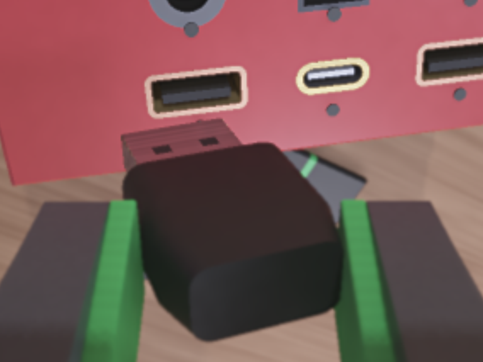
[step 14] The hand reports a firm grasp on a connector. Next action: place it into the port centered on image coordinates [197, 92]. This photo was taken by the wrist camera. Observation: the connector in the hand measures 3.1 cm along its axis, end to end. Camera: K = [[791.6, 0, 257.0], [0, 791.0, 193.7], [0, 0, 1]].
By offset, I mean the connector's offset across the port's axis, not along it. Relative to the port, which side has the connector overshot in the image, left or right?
Left
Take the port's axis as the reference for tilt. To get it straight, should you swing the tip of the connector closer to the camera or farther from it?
closer
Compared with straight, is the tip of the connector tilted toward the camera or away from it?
The tip is tilted 2.0° away from the camera.
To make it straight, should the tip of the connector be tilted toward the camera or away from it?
The tip should be tilted 2.0° toward the camera.
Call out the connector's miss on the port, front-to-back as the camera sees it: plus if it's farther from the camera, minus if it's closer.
-4.3 mm
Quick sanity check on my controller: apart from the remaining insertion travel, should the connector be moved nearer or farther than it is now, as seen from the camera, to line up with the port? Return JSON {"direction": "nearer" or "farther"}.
{"direction": "farther"}
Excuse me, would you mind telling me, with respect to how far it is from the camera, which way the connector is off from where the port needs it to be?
Too near the camera
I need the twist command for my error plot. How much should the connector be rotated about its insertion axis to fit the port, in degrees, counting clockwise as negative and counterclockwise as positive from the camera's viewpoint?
2.8°
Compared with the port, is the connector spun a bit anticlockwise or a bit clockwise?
clockwise
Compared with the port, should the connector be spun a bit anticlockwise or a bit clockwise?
anticlockwise
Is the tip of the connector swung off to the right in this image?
No.
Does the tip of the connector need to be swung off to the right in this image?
Yes.
